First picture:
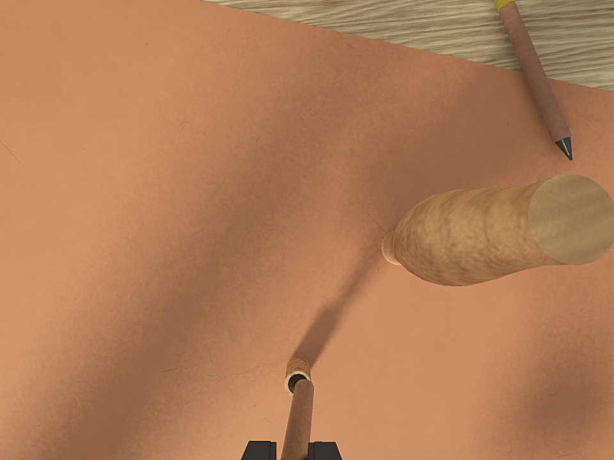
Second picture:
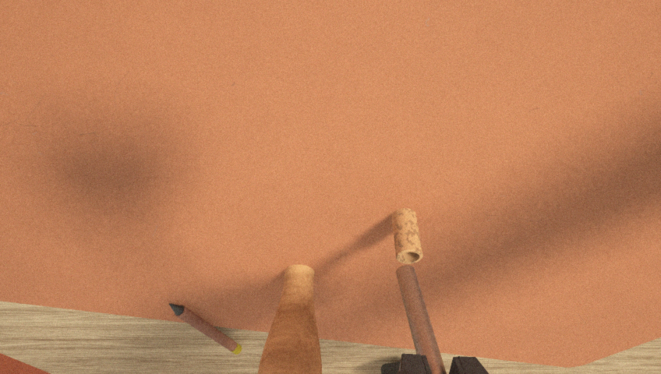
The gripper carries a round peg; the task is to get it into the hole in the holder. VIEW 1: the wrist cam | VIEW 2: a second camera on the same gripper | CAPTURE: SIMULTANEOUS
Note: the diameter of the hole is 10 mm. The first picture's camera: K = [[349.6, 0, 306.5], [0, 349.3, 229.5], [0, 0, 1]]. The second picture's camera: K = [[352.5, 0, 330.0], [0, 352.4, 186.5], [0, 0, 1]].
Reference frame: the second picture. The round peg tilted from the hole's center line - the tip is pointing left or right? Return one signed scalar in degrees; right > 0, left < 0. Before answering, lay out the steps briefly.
Tip at (405, 271)
30 mm back along its center line: (421, 329)
If it were straight, that would be at (413, 334)
The difference has a component of 8.9 px right
At about 2.4 px/mm, that's 8.9 / 2.4 = 3.7 mm
Its rear end leans asin(3.7 / 30) = 7° that way, so its tip points left
=> -7
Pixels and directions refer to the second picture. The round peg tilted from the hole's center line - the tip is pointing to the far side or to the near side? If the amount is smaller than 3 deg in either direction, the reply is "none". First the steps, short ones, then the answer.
If it were straight, the round peg would be seen about 62° from end-on
It's seen about 55° from end-on
Its rear end leans 62 - 55 = 7° to the near side, so its tip points to the far side
=> Far side
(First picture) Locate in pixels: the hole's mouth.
(298, 384)
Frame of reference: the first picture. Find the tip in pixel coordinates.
(304, 388)
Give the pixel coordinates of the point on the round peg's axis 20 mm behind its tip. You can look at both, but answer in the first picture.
(301, 413)
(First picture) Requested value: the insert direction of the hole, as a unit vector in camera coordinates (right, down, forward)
[-0.03, 0.10, 0.99]
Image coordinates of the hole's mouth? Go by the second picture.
(409, 257)
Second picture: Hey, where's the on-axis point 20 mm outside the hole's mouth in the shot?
(414, 295)
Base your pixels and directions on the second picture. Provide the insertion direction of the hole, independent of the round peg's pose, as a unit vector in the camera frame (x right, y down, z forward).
[0.03, -0.74, 0.67]
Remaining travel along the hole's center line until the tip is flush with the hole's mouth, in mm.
7.4 mm
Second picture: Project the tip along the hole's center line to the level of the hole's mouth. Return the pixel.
(403, 257)
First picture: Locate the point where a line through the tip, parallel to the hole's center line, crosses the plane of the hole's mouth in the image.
(304, 383)
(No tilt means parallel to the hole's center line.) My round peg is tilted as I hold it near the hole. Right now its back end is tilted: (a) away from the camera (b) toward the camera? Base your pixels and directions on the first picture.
a
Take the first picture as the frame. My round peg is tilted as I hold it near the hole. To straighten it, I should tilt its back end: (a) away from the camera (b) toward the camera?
b
